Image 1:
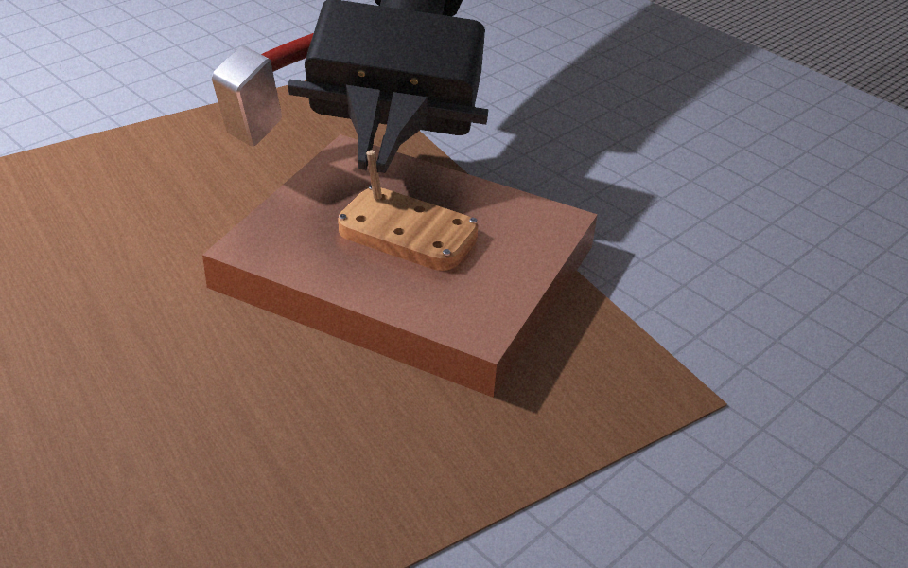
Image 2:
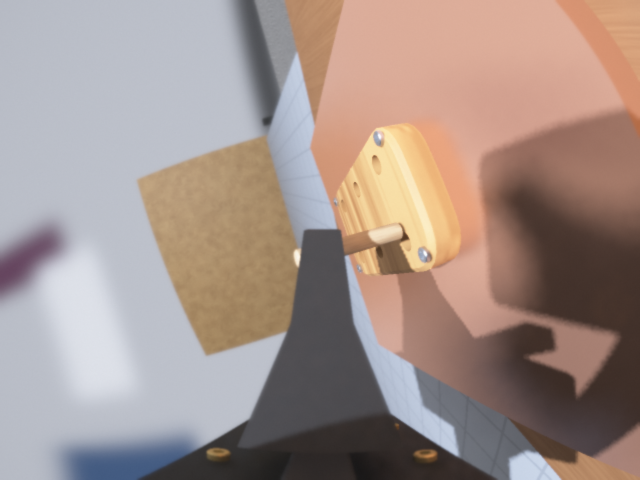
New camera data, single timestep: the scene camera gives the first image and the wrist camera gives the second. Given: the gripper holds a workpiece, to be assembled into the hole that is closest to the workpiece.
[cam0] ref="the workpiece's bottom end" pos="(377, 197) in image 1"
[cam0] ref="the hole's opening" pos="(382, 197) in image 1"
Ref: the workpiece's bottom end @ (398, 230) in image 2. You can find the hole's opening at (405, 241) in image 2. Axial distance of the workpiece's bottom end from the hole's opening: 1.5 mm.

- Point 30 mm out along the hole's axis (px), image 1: (382, 157)
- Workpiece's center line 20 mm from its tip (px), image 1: (373, 171)
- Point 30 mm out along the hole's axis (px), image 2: (317, 272)
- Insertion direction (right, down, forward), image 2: [0.94, -0.30, 0.16]
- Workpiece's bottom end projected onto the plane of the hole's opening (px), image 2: (402, 229)
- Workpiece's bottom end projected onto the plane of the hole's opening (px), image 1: (377, 199)
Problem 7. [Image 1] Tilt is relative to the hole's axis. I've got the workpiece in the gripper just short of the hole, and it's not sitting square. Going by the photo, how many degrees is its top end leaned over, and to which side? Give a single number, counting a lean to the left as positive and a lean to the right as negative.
7°
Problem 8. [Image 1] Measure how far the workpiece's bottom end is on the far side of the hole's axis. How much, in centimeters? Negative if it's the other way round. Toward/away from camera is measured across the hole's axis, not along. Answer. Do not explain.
-0.3
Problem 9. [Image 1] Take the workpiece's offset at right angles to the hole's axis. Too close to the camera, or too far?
Too close.
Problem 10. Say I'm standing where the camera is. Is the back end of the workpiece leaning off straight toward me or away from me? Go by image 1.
Away
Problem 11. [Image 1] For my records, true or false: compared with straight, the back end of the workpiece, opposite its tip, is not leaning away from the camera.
False
